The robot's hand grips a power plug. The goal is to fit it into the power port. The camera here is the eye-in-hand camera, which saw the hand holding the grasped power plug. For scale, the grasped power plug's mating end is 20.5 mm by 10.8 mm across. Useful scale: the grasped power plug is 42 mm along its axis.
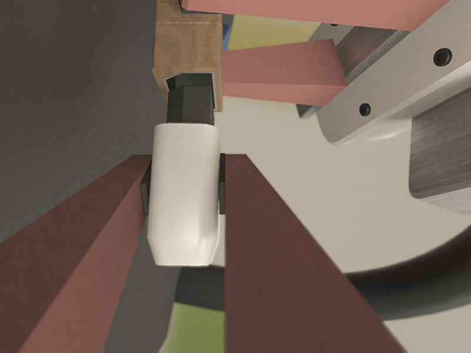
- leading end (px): (193, 103)
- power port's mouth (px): (192, 93)
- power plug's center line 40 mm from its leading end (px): (186, 254)
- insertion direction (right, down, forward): [-0.01, -0.98, 0.20]
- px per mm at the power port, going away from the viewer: 1.7
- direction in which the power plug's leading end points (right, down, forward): [0.01, -0.98, 0.21]
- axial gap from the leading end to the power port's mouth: 2 mm
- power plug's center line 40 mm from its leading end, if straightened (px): (190, 254)
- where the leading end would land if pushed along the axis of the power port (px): (193, 96)
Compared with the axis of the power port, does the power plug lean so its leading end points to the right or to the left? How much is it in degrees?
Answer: right, 1.4 deg
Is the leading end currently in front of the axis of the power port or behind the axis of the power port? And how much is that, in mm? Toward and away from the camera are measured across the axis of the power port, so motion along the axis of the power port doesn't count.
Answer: behind, 2 mm
